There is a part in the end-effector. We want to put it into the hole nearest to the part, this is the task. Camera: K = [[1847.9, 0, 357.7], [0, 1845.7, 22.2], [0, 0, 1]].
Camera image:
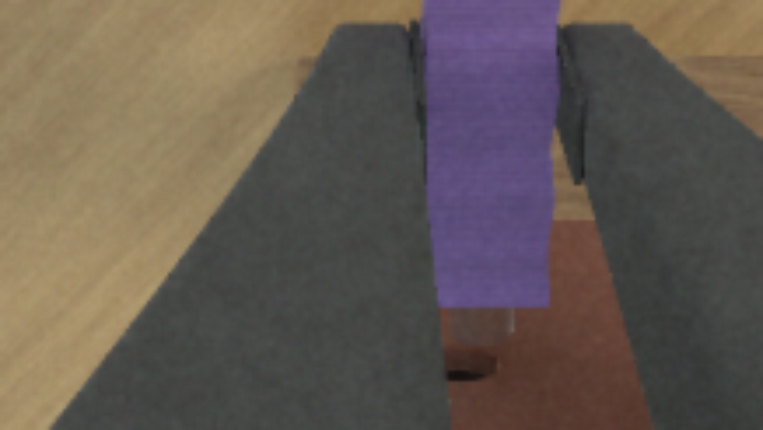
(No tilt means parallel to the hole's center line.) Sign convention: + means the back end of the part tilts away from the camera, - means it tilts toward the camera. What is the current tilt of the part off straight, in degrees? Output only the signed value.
-6
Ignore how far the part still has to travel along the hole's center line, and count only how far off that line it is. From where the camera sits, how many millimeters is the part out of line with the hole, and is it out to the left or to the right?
1.5 mm, to the right
